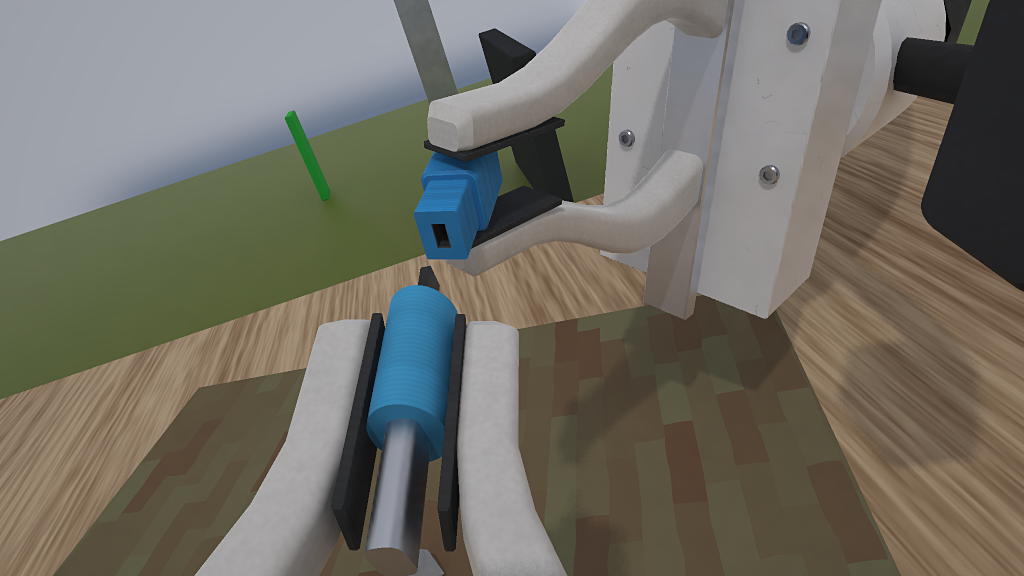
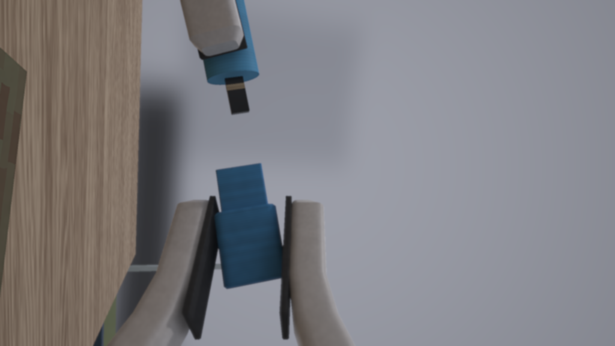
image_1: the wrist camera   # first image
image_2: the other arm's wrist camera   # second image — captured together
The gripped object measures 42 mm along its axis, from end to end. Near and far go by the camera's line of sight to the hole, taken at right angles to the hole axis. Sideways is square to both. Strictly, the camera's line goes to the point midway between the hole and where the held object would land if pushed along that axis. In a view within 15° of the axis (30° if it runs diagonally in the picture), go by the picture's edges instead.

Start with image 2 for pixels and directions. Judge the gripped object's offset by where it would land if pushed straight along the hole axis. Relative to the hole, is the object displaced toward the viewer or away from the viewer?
Toward the viewer
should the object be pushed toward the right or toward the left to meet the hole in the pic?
toward the left
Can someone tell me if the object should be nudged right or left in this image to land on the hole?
It should be nudged left.
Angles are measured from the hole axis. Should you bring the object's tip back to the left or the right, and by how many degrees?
The left, 2°
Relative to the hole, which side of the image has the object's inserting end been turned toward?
Right
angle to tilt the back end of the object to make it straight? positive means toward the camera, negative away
-10°
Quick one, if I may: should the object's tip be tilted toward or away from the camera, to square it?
Toward
